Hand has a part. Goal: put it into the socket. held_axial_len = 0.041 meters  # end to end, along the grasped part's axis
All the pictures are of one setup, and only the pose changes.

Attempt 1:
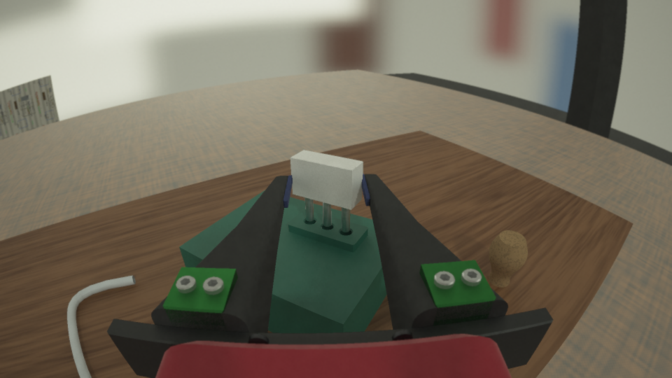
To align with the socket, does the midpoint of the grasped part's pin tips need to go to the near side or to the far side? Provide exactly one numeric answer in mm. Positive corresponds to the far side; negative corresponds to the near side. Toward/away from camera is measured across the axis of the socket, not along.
-0.3

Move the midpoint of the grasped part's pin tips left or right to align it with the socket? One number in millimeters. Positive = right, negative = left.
0.1

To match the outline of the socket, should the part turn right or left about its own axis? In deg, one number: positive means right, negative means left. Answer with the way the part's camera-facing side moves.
0.0

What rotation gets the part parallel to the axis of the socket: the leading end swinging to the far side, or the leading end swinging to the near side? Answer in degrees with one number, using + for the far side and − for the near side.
0.0
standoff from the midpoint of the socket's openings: 0.8 mm

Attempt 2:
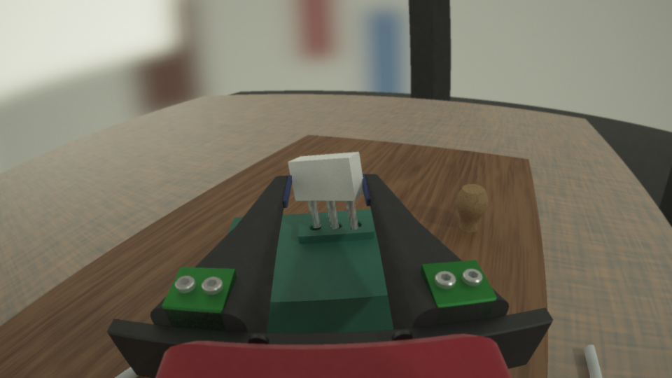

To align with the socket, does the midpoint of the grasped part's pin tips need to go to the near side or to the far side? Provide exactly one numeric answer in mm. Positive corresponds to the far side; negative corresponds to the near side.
7.6

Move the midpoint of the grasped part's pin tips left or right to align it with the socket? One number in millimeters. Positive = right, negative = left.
0.5

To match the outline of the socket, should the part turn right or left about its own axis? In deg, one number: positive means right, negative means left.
27.8

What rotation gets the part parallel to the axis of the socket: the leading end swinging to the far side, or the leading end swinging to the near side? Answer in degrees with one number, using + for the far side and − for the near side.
9.9
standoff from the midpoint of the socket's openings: 3.3 mm

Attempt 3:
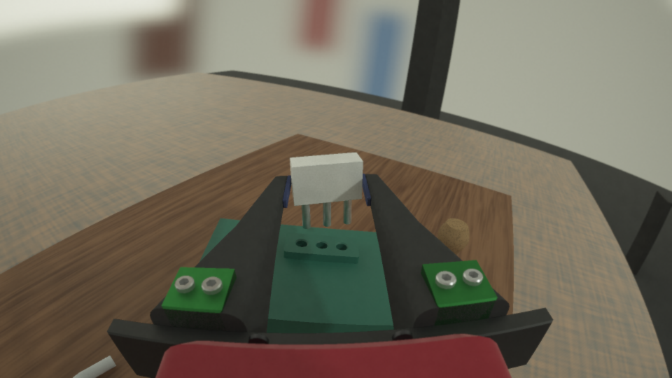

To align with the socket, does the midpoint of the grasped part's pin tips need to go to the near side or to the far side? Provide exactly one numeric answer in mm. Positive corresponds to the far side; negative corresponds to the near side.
-2.3

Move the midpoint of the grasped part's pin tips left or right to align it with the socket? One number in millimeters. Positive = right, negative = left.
-1.7

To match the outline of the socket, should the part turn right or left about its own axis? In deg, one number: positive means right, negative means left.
-9.4

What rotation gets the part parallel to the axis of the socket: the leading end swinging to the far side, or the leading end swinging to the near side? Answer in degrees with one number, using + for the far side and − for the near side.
-1.3
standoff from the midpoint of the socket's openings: 13.1 mm

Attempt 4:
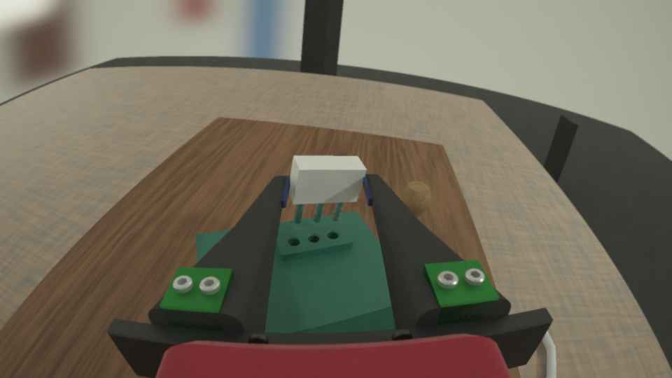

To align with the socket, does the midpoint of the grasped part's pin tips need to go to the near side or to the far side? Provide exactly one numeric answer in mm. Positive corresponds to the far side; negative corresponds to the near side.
-7.4

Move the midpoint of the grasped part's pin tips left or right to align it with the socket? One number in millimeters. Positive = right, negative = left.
-1.0

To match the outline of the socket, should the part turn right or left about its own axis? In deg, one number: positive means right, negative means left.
2.5

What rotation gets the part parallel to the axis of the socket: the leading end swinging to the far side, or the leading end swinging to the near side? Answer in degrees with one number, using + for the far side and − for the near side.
-5.0
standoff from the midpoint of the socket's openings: 8.0 mm

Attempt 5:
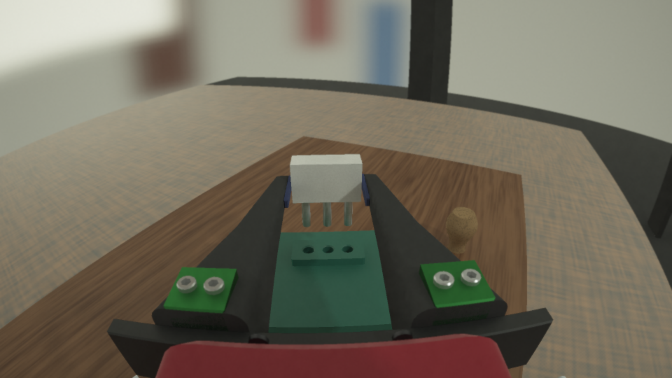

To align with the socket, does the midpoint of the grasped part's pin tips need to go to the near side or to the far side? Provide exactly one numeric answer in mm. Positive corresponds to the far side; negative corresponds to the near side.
0.0

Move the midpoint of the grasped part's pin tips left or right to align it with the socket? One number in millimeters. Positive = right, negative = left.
0.0

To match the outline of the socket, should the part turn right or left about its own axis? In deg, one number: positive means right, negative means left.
0.0

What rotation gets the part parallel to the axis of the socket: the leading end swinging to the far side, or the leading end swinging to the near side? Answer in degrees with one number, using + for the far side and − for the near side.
0.0
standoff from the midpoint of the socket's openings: 18.0 mm

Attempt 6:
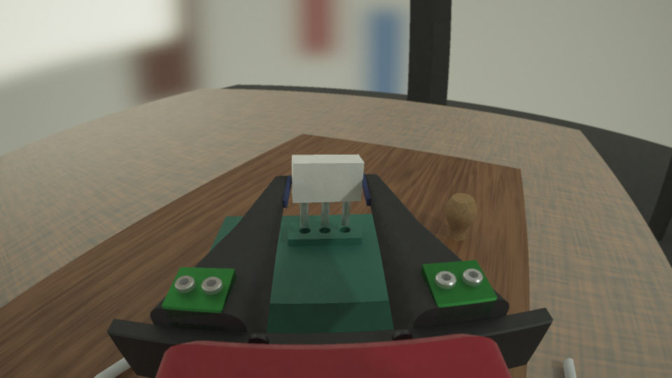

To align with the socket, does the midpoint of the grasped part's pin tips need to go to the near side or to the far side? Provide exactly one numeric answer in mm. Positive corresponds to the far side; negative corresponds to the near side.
5.0

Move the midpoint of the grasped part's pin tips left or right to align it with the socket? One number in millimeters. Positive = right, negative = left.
0.0

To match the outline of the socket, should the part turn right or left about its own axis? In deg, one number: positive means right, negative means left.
-7.3

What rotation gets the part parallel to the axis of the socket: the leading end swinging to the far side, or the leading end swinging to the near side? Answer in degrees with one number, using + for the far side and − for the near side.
0.8
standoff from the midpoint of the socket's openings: 6.0 mm

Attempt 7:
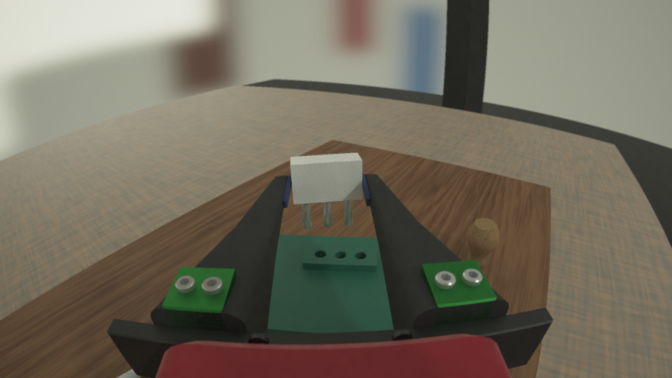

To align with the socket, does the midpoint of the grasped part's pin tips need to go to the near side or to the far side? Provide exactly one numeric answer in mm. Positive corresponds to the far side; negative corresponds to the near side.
-3.2

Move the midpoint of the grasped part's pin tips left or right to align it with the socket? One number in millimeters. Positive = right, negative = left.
6.9

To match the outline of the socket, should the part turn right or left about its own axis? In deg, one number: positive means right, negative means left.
-11.5

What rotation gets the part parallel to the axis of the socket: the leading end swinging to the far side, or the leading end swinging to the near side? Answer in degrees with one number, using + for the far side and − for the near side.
2.6
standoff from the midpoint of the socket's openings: 18.4 mm
